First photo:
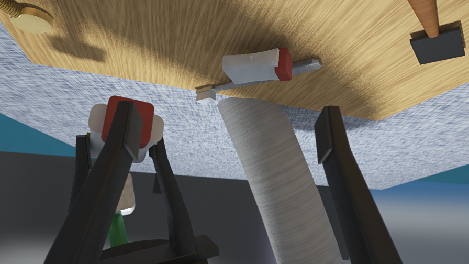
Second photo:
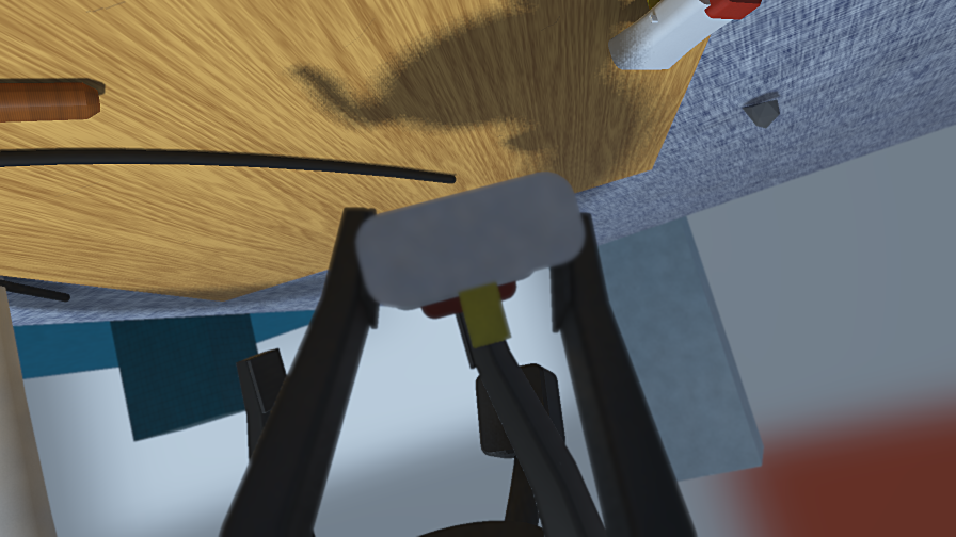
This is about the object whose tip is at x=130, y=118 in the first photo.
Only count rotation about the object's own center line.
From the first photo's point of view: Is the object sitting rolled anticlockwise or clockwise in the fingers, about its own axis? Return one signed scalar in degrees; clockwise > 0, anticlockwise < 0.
16.6
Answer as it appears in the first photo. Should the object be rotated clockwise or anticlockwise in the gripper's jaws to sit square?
Anticlockwise
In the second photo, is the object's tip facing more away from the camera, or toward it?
Away
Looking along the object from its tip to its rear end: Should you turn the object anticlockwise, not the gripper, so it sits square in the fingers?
Yes
